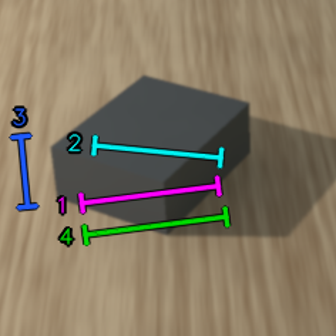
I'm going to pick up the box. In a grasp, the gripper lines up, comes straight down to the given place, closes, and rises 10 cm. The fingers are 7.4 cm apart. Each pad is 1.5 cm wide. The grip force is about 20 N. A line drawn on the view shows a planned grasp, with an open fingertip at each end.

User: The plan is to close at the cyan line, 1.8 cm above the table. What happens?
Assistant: A finger hits the box on the way in.
